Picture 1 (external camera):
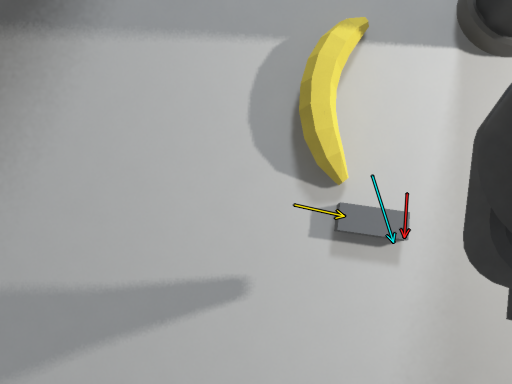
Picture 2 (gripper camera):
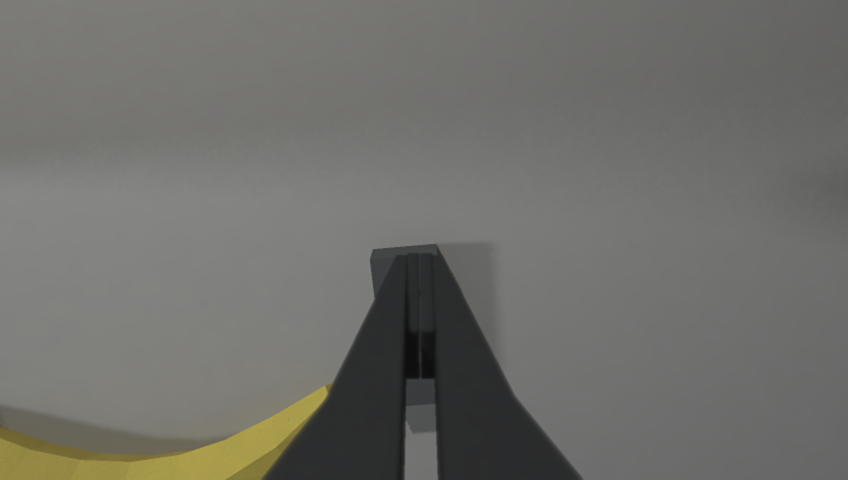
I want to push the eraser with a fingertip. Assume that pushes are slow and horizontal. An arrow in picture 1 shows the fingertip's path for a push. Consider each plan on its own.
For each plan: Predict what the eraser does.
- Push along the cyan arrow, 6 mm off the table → It slides, and turns clockwise by about 35° (seen from above).
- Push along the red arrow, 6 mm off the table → It slides, and turns clockwise by about 40° (seen from above).
